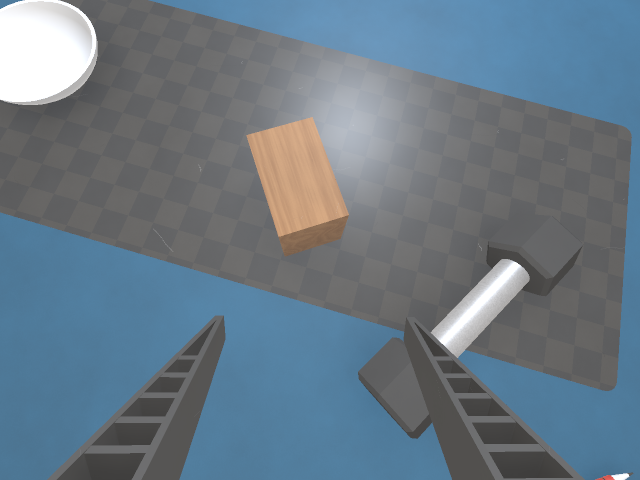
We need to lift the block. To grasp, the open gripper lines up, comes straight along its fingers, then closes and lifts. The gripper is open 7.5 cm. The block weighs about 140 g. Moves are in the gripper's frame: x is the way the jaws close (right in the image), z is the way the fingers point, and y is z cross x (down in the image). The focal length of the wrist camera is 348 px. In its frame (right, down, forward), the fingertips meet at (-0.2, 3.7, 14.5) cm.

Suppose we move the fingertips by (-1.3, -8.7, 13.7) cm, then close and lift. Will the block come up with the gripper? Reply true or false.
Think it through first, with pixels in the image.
Open fingertips: (242, 105) and (350, 108)
Their height above the table: 6.9 cm
Way in: clear.
Between the pads: nothing. They close 0.6 cm to the side of it.
Answer: false
